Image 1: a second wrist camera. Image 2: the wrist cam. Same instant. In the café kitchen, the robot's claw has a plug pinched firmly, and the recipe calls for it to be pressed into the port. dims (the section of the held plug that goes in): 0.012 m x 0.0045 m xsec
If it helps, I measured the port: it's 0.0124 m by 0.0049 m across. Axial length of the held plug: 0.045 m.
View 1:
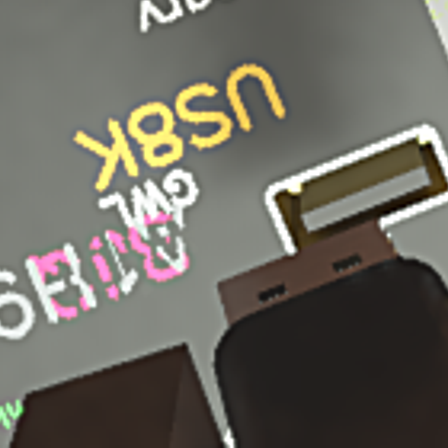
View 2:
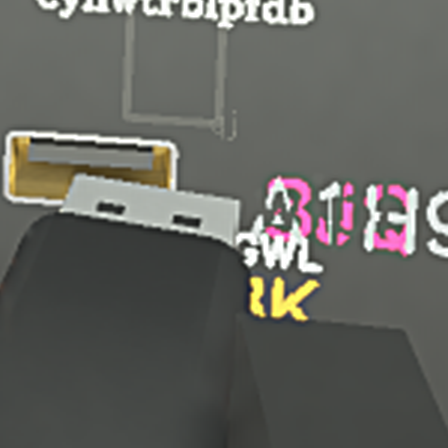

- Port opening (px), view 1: x=361, y=192
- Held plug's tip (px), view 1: x=308, y=279
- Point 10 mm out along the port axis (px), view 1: x=370, y=245
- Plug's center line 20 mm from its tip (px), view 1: x=359, y=399
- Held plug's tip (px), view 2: x=154, y=215
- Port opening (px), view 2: x=90, y=171
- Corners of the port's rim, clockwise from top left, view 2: x=10, y=134, x=172, y=146, x=169, y=208, x=8, y=196
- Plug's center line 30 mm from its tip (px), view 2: x=95, y=408
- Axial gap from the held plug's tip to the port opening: 10 mm
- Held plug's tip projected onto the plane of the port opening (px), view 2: x=153, y=167
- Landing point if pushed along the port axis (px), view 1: x=304, y=225
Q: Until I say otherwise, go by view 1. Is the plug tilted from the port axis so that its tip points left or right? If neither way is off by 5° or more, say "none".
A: Left
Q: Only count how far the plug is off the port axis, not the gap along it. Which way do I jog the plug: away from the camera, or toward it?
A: toward
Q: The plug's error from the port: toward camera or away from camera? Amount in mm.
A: Away from camera, 2 mm.
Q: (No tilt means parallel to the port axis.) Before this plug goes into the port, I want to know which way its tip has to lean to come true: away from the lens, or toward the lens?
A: Toward the lens
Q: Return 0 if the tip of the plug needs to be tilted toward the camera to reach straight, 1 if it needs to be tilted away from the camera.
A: 0
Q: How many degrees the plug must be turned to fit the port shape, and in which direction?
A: 2.7° counterclockwise
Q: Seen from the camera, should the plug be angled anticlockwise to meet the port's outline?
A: Yes
